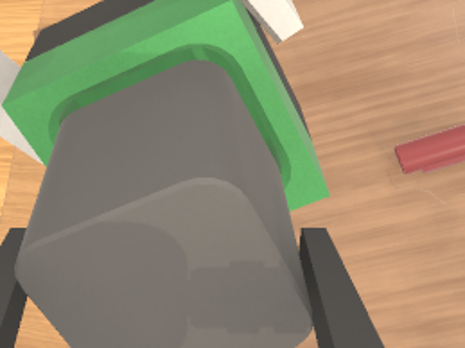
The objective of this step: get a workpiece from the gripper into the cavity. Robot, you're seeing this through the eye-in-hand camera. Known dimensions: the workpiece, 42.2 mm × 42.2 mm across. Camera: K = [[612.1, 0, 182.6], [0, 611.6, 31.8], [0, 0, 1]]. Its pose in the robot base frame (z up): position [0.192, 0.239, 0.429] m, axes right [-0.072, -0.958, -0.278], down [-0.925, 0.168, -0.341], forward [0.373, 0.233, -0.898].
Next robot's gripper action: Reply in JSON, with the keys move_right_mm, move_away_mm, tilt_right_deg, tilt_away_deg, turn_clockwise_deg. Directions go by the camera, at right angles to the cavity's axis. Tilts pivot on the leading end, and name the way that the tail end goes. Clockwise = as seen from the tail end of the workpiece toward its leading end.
{"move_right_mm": 0.0, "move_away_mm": 0.1, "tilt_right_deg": 0, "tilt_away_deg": 0, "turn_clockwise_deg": 0}
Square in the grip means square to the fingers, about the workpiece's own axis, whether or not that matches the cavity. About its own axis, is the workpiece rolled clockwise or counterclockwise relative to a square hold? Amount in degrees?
27 degrees counterclockwise
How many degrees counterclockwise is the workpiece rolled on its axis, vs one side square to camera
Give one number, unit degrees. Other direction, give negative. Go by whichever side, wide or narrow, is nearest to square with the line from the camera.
+28
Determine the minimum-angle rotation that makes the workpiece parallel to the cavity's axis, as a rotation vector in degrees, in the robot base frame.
[0, 0, 0]
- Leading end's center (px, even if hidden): (171, 156)
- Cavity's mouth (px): (171, 152)
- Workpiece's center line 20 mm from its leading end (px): (170, 215)
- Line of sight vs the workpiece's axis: 36 degrees
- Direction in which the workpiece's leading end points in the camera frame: [0.00, -0.41, 0.91]
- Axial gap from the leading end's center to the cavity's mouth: 1.6 mm
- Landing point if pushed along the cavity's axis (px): (171, 152)
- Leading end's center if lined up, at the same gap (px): (171, 156)
